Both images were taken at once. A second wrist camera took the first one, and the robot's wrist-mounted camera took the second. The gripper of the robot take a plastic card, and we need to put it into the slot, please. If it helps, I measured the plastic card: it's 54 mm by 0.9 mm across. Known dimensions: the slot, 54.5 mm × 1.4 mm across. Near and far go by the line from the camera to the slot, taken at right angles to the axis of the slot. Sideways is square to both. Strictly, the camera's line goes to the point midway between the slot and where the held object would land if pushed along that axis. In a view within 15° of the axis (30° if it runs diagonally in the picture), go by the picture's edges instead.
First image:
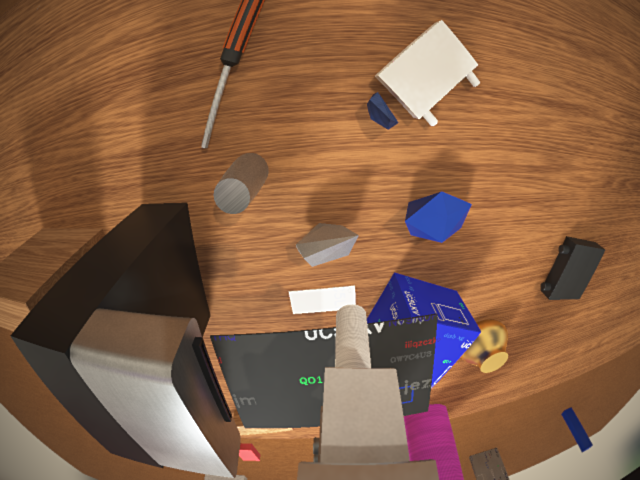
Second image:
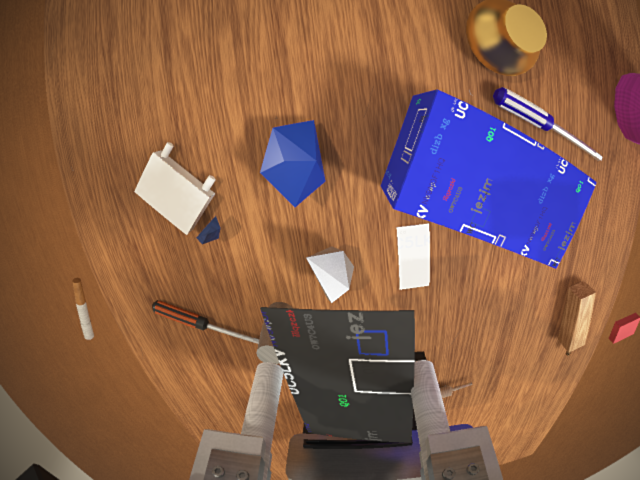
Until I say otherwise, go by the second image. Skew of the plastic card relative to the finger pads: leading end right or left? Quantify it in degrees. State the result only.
Right, 7°
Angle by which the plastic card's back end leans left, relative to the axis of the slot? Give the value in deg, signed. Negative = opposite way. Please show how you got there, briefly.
Leading end at (358, 438)
50 mm back along its center line: (345, 380)
If it were straight, that would be at (361, 379)
The difference has a component of 15.6 px left
At about 2.51 px/mm, that's 15.6 / 2.51 = 6.2 mm
Its back end leans asin(6.2 / 50) = 7° that way, so its leading end points right
Final answer: 7
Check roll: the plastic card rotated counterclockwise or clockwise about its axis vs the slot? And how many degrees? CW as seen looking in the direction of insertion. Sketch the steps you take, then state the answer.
Across its leading end, its midline runs from (311, 432) to (408, 442)
Matched to the slot, that would run from (309, 441) to (408, 432)
So it's rolled about 13° clockwise
Final answer: Clockwise, 13°
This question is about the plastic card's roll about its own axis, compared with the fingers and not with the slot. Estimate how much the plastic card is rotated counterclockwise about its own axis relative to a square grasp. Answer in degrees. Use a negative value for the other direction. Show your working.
Across its leading end, its midline runs from (311, 432) to (408, 442)
Square in the fingers, that would run from (309, 441) to (408, 432)
So it's rolled about 13° clockwise
Final answer: -13
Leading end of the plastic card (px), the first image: (228, 387)
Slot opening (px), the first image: (218, 386)
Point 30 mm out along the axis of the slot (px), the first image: (288, 390)
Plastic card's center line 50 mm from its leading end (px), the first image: (347, 381)
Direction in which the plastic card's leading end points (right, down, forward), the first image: [-0.99, 0.10, -0.03]
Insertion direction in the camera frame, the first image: [-1.00, -0.01, -0.08]
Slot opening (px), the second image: (358, 442)
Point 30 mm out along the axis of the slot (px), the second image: (359, 412)
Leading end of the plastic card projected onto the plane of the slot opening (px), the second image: (358, 442)
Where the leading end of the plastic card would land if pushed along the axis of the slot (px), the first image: (218, 386)
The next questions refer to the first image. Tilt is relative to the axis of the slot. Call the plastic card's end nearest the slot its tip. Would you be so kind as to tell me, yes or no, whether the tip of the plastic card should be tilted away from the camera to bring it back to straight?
No
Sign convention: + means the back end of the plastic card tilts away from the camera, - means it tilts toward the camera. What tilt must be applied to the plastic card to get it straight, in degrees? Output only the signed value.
+6
